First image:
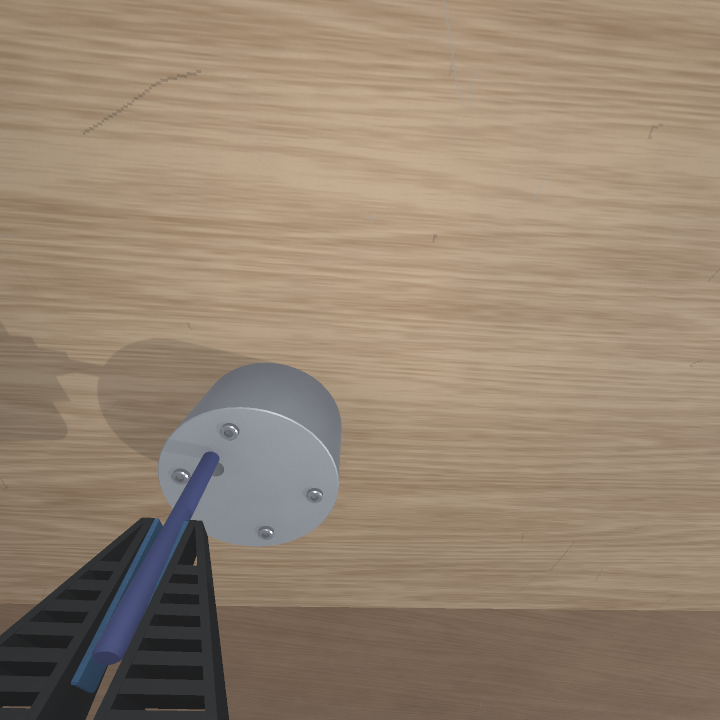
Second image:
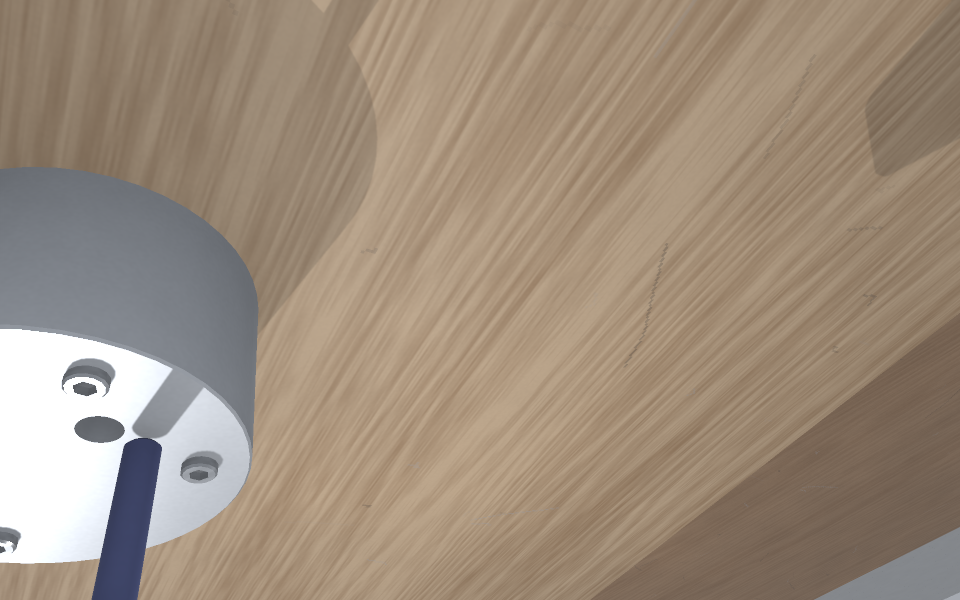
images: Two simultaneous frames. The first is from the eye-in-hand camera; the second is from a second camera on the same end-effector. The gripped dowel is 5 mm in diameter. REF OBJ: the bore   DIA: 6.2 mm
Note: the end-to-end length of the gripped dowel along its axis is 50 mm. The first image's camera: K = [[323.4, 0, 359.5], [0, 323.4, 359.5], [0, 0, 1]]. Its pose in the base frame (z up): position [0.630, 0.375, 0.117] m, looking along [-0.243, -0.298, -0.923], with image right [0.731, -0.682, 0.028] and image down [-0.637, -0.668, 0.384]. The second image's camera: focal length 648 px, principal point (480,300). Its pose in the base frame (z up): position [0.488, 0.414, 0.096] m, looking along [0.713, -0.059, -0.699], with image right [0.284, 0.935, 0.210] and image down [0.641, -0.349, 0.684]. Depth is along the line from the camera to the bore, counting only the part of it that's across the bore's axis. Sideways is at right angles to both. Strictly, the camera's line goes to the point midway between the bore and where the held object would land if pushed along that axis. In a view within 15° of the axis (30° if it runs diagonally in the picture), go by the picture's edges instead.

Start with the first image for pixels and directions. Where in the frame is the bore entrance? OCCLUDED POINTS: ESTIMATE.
(214,468)
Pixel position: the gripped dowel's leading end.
(211,456)
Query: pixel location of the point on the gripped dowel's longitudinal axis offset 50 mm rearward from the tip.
(107,655)
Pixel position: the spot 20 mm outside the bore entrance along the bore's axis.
(184,521)
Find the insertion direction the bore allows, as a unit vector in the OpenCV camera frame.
[-0.03, -0.38, 0.92]
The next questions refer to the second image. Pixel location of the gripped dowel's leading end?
(143,445)
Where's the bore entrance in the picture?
(99,429)
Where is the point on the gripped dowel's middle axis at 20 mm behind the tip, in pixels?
(117,586)
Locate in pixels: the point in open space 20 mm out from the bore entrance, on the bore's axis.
(66,568)
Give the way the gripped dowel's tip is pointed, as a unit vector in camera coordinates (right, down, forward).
[-0.19, -0.72, 0.67]
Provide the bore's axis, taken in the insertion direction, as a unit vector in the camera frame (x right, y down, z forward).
[-0.21, -0.68, 0.70]
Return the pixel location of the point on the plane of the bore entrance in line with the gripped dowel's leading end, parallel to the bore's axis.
(145,436)
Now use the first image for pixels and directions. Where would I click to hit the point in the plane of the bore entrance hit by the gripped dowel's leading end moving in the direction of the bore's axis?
(213,453)
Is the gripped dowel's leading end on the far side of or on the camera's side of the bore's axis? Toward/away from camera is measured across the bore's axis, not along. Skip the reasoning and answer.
Camera's side
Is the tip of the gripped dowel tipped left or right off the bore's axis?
Left
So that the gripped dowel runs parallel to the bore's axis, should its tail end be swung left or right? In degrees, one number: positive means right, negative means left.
-2
